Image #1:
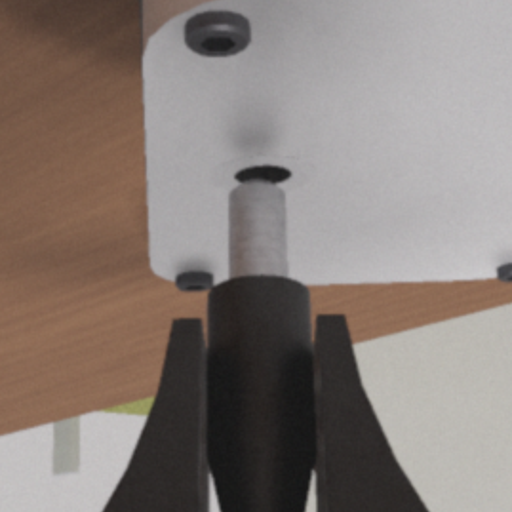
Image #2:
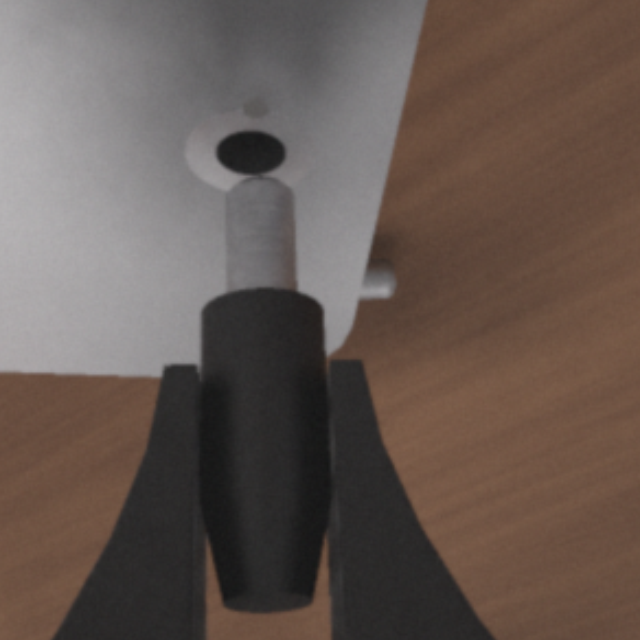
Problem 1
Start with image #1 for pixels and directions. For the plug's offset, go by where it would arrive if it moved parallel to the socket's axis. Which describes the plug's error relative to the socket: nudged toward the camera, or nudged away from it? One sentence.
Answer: It's nudged toward the camera.

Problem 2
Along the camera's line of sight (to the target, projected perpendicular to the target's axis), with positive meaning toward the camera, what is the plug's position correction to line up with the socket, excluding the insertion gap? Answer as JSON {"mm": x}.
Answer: {"mm": -2}

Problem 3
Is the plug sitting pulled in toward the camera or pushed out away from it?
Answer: Pulled in toward the camera, 2 mm.

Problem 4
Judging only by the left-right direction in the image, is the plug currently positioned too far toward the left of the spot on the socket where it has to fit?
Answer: Yes

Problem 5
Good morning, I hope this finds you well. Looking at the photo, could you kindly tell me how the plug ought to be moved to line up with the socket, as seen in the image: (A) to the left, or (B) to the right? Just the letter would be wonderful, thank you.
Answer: B

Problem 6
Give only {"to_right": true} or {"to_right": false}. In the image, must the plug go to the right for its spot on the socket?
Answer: {"to_right": true}

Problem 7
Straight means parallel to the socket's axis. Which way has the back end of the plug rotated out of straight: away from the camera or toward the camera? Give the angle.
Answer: Toward the camera, 8°

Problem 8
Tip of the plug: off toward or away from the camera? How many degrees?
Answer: Away, 8°

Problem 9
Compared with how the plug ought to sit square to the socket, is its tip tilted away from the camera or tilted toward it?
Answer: Away from the camera
